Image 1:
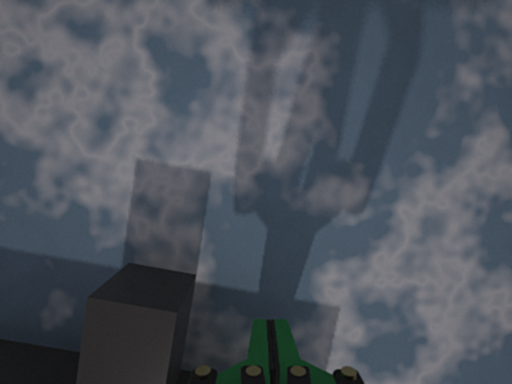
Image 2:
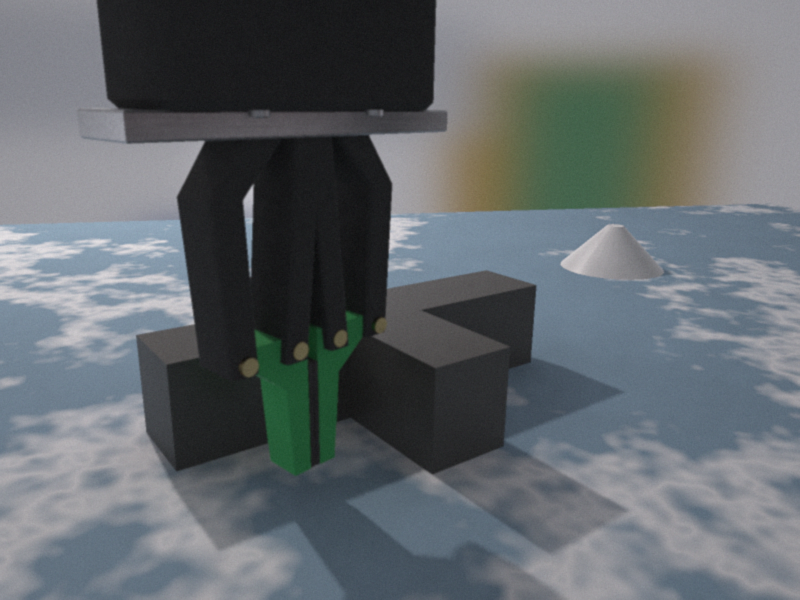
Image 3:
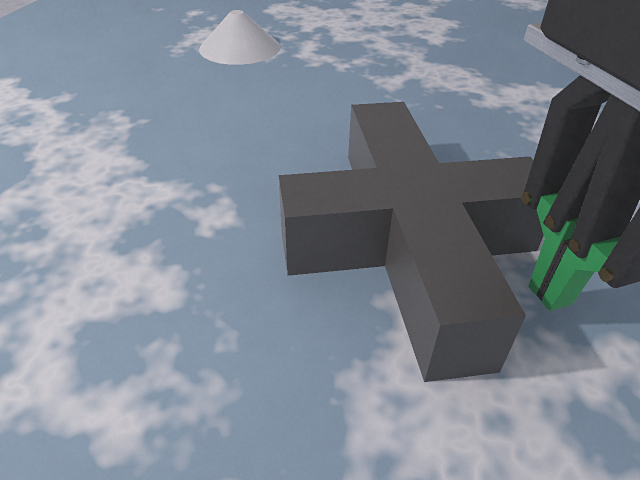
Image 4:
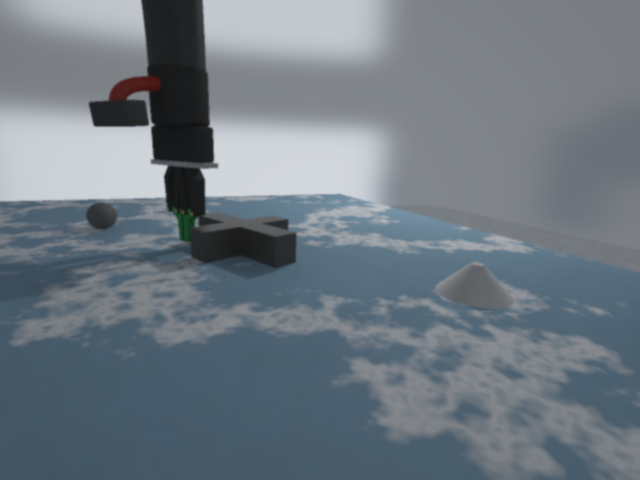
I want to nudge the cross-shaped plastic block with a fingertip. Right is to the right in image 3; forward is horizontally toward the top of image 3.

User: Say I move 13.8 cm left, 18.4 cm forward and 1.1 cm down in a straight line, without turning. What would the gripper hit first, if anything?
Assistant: The cross-shaped plastic block
